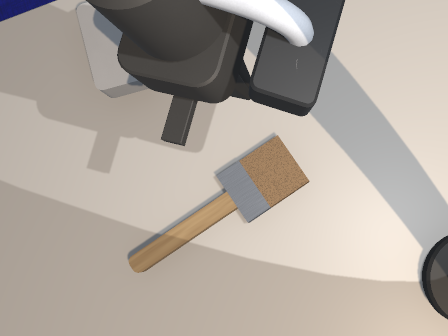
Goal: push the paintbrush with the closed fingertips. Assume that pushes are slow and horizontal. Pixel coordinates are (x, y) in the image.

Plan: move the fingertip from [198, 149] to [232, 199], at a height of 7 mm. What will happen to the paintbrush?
It slides along with almost no turn.

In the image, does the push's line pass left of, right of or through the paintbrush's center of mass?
Through it

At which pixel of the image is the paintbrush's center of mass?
[233, 199]

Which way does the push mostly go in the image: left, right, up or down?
down
